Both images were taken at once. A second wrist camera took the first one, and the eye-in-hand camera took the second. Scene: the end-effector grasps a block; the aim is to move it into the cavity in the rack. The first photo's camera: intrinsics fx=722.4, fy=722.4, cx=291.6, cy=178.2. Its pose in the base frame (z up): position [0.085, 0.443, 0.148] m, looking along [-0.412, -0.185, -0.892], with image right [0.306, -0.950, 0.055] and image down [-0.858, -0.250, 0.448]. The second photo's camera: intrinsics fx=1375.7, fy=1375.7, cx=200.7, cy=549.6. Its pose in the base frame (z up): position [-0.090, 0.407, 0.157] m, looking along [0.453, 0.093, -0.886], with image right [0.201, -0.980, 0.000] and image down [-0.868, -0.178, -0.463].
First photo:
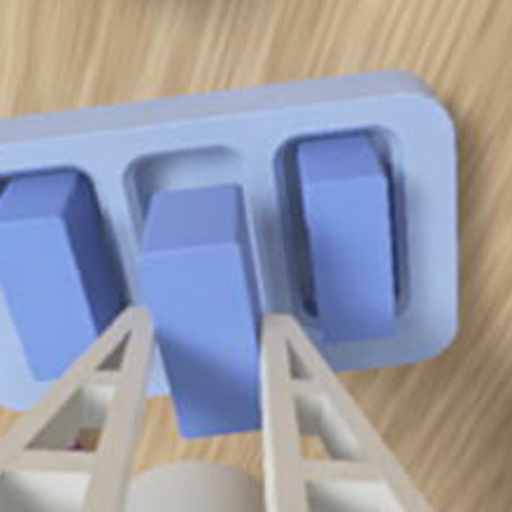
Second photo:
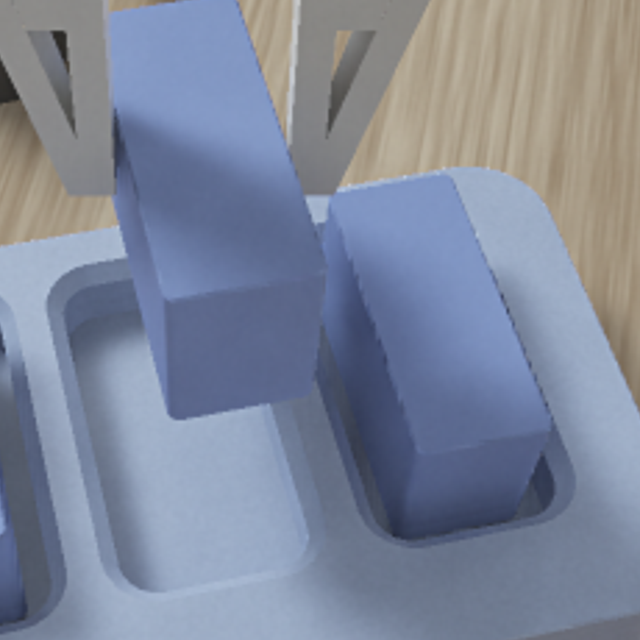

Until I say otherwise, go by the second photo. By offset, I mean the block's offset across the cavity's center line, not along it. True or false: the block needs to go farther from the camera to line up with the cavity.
False

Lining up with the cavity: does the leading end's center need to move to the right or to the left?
Left

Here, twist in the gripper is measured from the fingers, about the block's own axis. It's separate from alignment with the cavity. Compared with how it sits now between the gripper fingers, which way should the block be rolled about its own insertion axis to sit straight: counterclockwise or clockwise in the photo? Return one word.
clockwise
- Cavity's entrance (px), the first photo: (203, 253)
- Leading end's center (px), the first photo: (214, 277)
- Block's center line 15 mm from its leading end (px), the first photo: (210, 327)
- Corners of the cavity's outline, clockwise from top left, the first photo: (127, 165), (240, 150), (269, 330), (170, 342)
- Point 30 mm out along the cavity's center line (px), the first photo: (193, 344)
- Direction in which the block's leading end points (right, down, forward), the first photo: [-0.06, -0.45, 0.89]
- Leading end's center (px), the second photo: (202, 269)
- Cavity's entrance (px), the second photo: (180, 410)
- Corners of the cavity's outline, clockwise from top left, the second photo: (55, 282), (227, 251), (318, 553), (125, 592)
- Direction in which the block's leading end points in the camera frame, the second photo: [0.00, 0.46, 0.89]
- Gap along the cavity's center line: 19 mm
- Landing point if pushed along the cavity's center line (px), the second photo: (202, 365)
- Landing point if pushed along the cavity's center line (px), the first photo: (217, 227)

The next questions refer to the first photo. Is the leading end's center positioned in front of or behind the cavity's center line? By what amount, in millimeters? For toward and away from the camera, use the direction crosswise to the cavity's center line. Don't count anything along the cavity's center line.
7 mm in front

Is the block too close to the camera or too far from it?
Too close
